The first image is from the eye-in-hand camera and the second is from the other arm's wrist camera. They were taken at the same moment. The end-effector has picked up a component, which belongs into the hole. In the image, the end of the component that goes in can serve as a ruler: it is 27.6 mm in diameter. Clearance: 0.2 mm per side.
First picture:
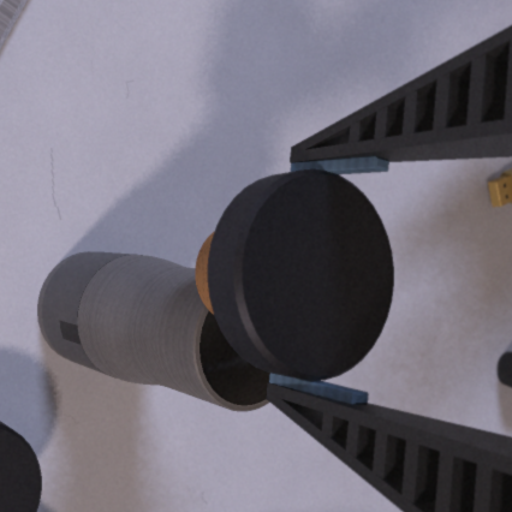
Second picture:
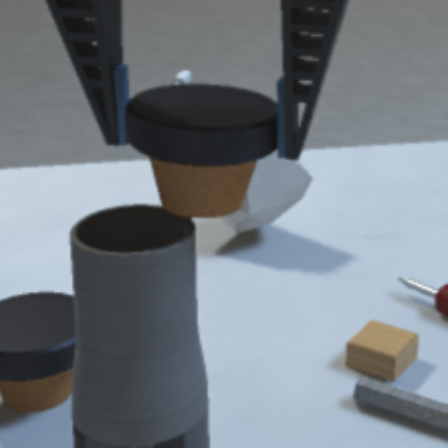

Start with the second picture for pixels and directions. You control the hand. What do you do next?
Tilt the component's back end 3 degrees left, pivoting on its leading end. Shift the component 17.3 mm left and 4.2 mm to the near side. Then slide it straight in.
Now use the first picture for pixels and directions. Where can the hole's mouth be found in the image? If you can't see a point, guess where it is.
(250, 342)
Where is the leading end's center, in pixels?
(235, 273)
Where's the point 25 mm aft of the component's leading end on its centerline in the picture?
(316, 273)
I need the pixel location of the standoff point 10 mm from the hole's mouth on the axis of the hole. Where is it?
(280, 349)
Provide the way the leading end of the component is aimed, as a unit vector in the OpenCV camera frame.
[-0.49, 0.06, 0.87]
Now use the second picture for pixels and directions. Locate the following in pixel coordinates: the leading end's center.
(201, 202)
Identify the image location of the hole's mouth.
(133, 228)
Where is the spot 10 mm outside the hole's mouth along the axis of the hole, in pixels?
(131, 191)
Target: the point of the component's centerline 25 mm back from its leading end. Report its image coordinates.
(205, 110)
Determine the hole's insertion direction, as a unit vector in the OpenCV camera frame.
[-0.05, 0.94, 0.33]
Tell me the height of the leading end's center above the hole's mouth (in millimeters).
4.4 mm
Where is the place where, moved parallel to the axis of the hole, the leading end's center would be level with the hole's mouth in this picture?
(202, 217)
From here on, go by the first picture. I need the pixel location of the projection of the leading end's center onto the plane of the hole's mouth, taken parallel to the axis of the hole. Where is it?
(223, 271)
